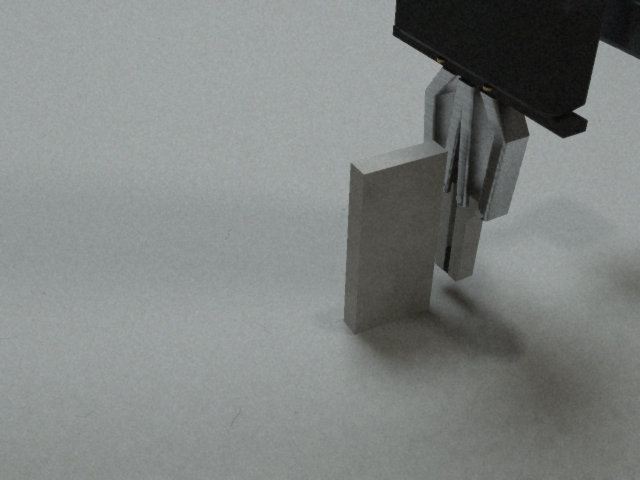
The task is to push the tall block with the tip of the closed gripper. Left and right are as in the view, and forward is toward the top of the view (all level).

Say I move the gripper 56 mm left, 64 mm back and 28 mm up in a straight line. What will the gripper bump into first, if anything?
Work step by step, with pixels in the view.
Path of the gripper's tip: [453, 269] to [357, 304]
Height above the table: 15 mm to 42 mm
After 12 mm, a finger hits the tall block at [427, 190].
Answer: The tall block
